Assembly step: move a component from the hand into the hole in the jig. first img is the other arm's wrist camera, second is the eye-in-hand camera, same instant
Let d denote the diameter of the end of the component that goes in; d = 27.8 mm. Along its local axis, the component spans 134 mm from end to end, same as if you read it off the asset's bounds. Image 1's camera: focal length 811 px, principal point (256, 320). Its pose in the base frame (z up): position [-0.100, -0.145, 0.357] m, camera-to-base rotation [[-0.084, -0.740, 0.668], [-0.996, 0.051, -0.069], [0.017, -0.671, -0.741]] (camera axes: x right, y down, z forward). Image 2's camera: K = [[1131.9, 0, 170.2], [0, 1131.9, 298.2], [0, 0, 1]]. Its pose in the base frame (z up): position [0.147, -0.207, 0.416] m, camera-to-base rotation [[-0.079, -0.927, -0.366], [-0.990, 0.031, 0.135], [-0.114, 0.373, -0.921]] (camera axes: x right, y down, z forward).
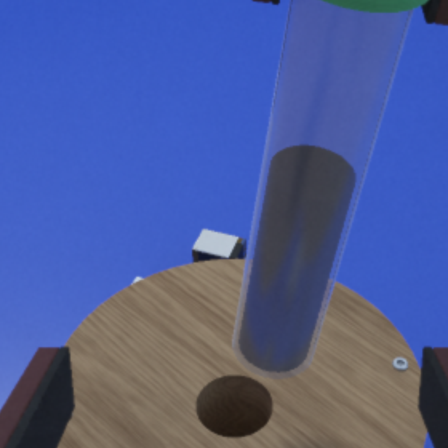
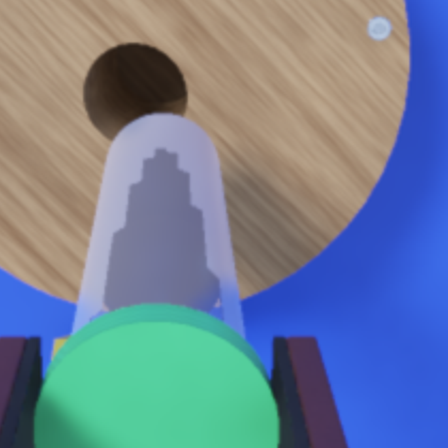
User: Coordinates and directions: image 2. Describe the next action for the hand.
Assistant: Swing the component's back end 6.5° left, pivoting on its tip. Move the component 13 mm left and 8 mm up in the image. Then slide it straight in.
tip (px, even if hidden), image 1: (272, 348)
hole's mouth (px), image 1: (234, 405)
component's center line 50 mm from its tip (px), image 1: (297, 237)
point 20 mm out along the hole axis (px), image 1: (234, 372)
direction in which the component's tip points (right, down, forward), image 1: [-0.13, 0.67, 0.73]
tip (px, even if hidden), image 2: (162, 168)
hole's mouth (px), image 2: (135, 96)
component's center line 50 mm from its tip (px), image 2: (161, 234)
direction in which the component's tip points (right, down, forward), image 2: [0.00, -0.38, 0.93]
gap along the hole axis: 44 mm
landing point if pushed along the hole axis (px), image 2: (181, 126)
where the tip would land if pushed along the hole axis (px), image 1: (269, 423)
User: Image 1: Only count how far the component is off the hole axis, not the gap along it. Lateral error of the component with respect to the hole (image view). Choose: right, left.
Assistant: Right
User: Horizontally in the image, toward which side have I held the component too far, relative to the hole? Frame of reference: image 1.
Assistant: The right.
